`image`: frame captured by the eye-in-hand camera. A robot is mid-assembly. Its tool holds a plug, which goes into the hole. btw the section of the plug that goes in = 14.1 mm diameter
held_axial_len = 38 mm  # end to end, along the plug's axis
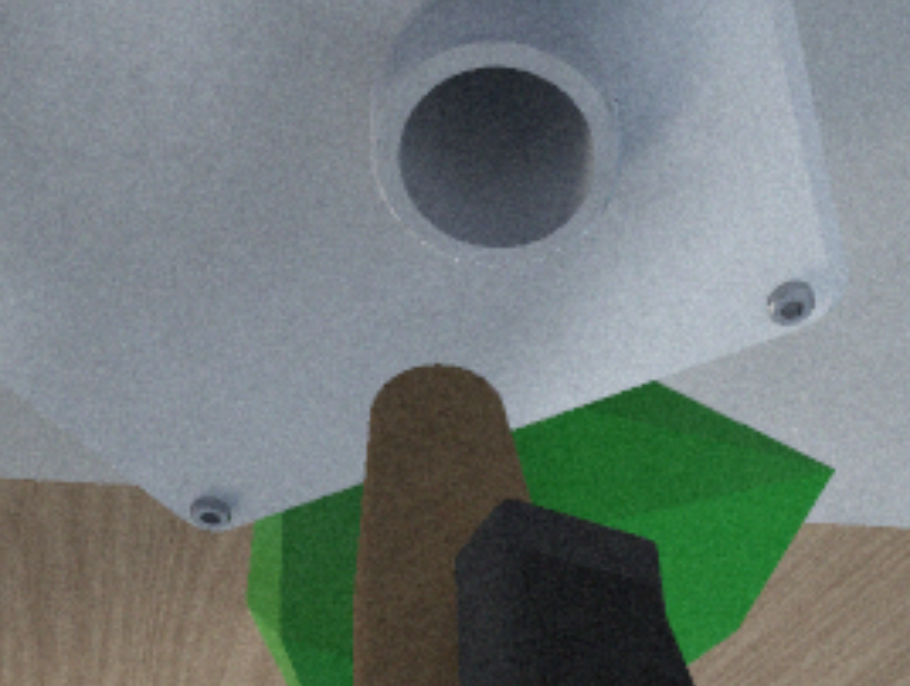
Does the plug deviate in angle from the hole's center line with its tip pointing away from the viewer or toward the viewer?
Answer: away

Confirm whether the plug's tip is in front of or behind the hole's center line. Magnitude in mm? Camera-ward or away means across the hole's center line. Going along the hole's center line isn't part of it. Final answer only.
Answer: 12.5 mm behind

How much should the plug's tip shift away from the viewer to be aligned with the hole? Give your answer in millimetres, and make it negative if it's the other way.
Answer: -12.5

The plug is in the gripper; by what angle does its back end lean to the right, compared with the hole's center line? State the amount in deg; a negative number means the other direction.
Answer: +3

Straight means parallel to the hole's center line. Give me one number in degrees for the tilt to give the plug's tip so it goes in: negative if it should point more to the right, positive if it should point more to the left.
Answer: -3°
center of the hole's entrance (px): (498, 165)
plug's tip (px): (438, 420)
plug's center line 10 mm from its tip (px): (447, 513)
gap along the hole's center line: 12.5 mm
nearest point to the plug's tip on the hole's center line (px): (506, 291)
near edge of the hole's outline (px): (497, 66)
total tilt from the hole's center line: 8°
